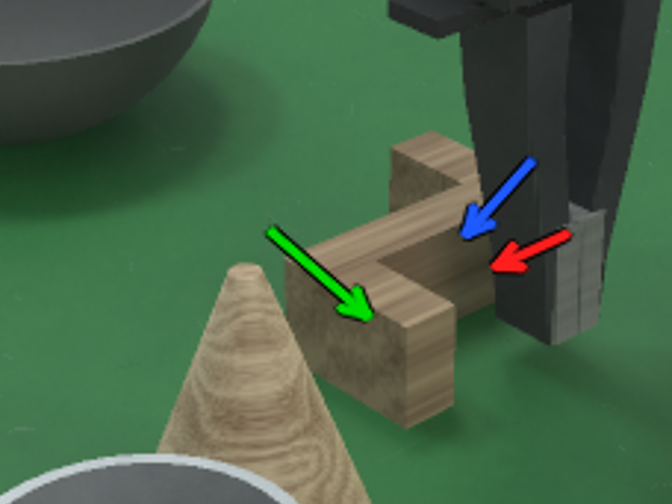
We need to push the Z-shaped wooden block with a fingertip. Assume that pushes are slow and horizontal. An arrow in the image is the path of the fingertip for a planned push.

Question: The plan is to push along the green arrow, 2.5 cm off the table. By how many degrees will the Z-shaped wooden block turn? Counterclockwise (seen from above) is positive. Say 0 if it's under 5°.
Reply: 34
